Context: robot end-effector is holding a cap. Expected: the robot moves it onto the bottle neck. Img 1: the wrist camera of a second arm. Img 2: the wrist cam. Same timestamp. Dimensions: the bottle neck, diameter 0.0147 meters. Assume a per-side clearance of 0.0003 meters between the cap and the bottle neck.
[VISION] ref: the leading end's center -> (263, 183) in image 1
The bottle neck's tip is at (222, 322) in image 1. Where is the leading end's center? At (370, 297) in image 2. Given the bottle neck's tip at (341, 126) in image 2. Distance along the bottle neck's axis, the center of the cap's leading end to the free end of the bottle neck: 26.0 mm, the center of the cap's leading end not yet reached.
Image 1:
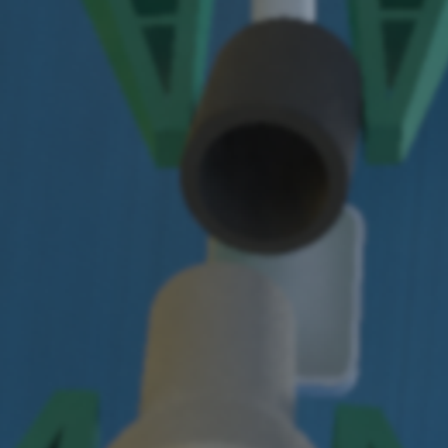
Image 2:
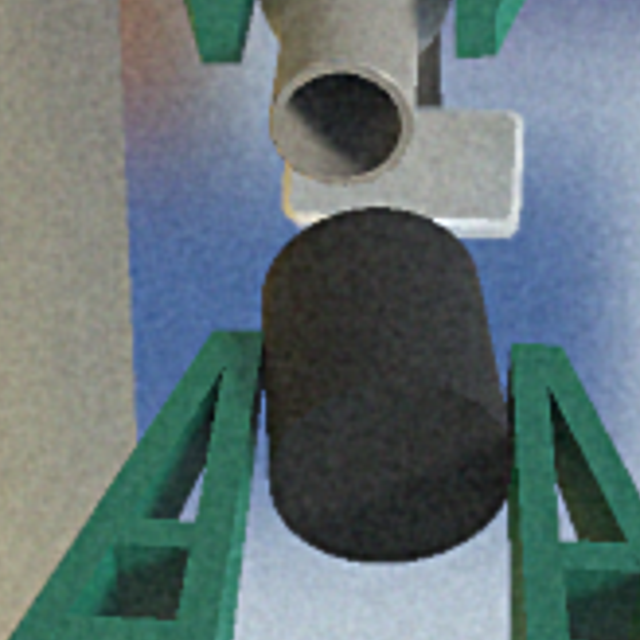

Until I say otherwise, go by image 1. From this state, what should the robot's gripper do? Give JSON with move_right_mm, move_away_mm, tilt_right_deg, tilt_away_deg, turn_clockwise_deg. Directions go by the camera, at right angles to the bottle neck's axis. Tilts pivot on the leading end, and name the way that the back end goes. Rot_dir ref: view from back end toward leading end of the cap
{"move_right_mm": -3.9, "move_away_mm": 1.5, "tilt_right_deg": -6, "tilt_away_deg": -1, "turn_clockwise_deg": 0}
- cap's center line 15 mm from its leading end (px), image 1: (278, 123)
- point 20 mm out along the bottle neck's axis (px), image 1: (227, 220)
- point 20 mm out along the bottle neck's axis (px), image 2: (330, 244)
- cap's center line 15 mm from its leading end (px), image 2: (383, 406)
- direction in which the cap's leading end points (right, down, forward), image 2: [-0.05, -0.68, 0.73]
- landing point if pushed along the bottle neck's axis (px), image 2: (380, 138)
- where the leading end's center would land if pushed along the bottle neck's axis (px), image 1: (260, 311)
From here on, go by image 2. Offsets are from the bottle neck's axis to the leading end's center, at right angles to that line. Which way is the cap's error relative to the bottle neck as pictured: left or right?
Right
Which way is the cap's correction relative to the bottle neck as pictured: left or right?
Left
